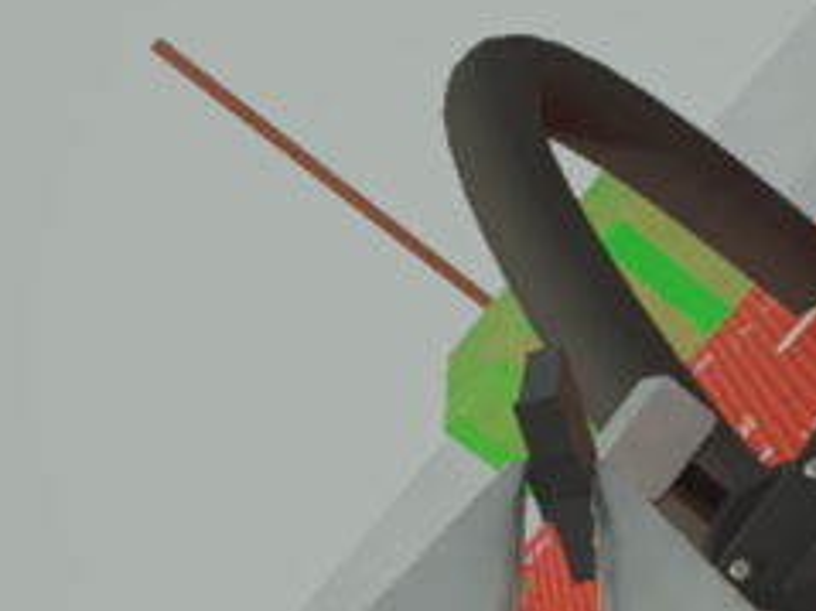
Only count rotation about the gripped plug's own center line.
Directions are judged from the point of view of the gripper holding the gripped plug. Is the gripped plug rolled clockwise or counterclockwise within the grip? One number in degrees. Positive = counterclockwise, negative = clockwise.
17.4
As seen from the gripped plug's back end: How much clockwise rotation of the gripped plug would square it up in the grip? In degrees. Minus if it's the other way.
17.4
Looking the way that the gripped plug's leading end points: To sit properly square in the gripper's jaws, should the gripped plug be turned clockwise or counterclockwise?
clockwise
